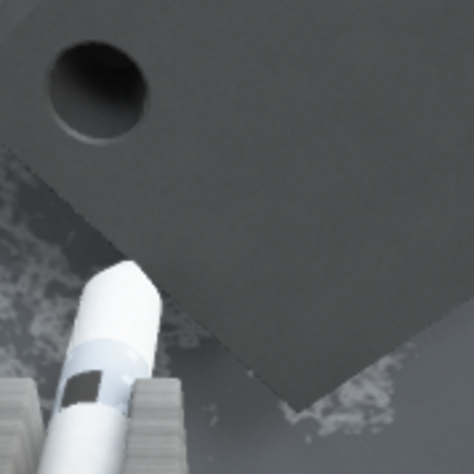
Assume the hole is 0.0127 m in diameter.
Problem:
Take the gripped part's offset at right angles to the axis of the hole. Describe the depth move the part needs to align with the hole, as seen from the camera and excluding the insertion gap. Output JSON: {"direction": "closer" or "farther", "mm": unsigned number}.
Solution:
{"direction": "closer", "mm": 24.2}

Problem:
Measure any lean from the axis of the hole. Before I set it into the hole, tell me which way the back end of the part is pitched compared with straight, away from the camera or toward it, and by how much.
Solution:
Toward the camera by 2°

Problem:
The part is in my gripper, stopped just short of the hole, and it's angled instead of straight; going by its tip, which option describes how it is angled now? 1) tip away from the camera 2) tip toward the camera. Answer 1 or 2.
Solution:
1

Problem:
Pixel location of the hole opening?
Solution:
(97, 94)

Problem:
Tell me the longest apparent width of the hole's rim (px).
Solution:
103 px

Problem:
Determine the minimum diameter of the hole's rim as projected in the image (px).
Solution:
91 px

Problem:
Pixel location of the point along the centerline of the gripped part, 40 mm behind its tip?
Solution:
(94, 438)

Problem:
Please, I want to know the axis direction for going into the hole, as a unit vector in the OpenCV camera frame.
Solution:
[0.00, -0.68, 0.73]

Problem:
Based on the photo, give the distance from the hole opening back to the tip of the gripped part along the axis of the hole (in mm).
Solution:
0.2 mm

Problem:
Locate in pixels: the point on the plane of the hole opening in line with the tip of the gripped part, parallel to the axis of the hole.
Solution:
(128, 268)

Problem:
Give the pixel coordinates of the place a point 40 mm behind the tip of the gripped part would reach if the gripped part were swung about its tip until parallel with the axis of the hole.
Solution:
(96, 448)
